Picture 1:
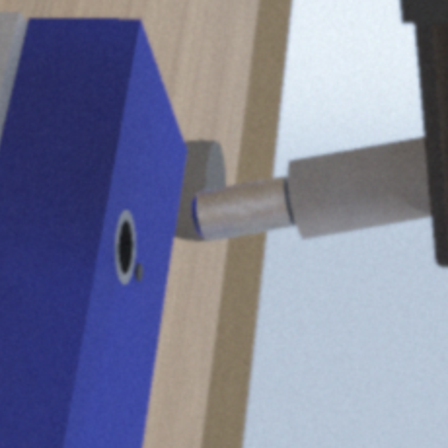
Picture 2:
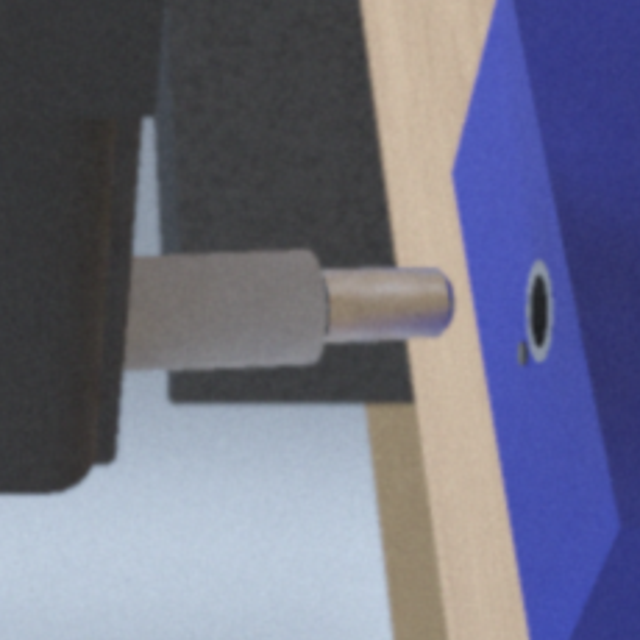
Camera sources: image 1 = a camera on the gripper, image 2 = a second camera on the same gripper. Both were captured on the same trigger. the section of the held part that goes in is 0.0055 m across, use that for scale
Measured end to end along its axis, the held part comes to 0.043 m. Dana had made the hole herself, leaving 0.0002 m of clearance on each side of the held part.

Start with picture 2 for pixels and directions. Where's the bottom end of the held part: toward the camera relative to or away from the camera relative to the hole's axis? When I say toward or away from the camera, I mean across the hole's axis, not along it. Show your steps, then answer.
Picture 2: tip at (445, 301), hole at (539, 311)
Picture 1: tip at (196, 217), hole at (125, 247)
Let g be the gap along the axis, d the offset away from picture 2's camera, and s the offset downward in picture 2
s ≈ -0.7 mm
In picture 2 it looks 7.0 mm out along the axis: 0.97 g + 0.24 d = 7.0
In picture 1 it looks -3.2 mm across the axis (down is positive): 0.91 d - 0.41 s = -3.2
Solving: g = 8.2 mm, d = -3.8 mm
So: toward

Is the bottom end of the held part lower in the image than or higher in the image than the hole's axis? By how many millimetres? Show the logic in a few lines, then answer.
Tip at (445, 301), hole at (539, 311)
Gap along the axis ≈ 8.2 mm
Pushed straight in, it lands at (552, 301)
Its miss has a component of 9.4 px up in the image
Scale that way ≈ 12.82 px/mm
Offset = 9.4 / 12.82 = 0.7 mm
So: 0.7 mm higher

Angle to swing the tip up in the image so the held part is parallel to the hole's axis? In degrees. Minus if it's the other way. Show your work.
Tip at (445, 301)
20 mm back along its center line: (193, 311)
If it were straight, that would be at (185, 301)
The difference has a component of 10.2 px down in the image
At about 13.1 px/mm, that's 10.2 / 13.1 = 0.8 mm
Its back end leans asin(0.8 / 20) = 2° that way, so its tip points up in the image
So: -2

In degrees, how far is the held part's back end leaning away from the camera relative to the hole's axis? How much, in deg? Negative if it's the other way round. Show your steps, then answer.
If it were straight, the held part would be seen about 78° from end-on
It's seen about 68° from end-on
Its back end leans 78 - 68 = 10° toward the camera, so its tip points away from the camera
So: -10
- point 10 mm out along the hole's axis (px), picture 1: (217, 247)
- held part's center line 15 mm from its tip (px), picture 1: (334, 193)
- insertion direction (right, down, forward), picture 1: [-1.00, 0.00, 0.01]
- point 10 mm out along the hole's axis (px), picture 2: (412, 311)
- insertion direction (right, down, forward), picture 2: [1.00, 0.00, -0.01]
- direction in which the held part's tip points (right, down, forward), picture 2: [0.99, -0.04, 0.17]
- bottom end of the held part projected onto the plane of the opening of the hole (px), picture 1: (120, 217)
